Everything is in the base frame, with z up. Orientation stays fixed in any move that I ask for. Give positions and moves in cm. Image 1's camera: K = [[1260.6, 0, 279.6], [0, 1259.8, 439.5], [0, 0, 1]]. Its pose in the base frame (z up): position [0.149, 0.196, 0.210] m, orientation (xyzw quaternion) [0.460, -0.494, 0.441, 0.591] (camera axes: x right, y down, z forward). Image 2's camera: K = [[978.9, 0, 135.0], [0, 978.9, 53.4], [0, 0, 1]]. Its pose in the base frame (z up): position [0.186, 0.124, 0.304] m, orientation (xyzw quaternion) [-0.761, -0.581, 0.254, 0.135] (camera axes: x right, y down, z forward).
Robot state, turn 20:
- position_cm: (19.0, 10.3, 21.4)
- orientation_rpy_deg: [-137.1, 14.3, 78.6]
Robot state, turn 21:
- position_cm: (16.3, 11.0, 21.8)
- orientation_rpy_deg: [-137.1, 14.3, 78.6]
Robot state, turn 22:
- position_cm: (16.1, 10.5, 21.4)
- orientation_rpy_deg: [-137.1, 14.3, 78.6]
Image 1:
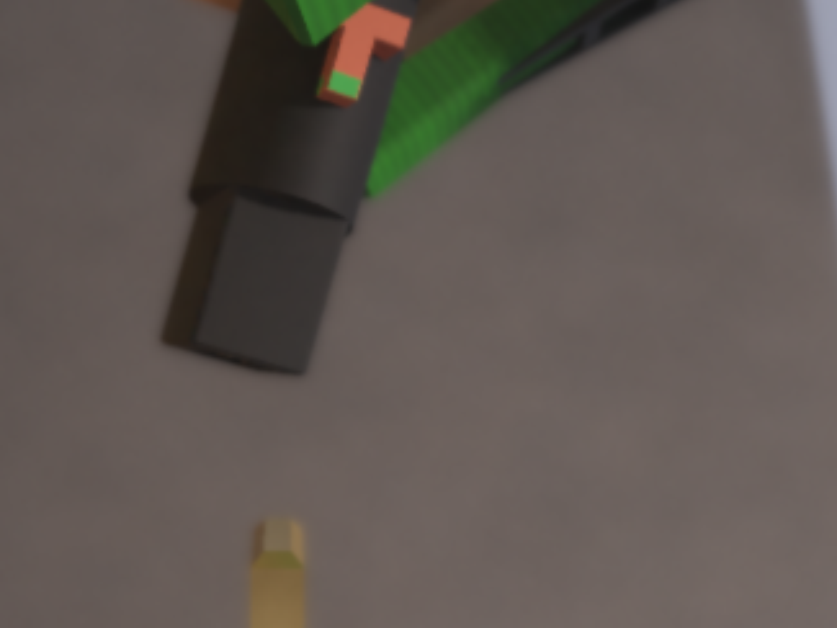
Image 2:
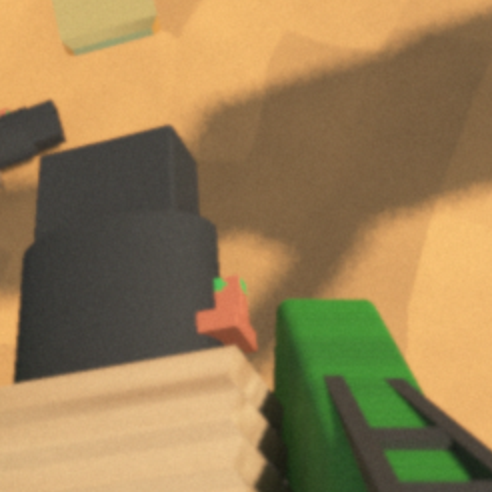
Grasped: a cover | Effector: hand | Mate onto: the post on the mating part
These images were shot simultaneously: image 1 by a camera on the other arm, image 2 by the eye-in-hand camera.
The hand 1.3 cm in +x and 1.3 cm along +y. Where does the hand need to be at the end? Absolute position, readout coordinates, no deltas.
(17.4, 11.8, 21.4)

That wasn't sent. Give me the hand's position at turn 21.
(16.3, 11.0, 21.8)
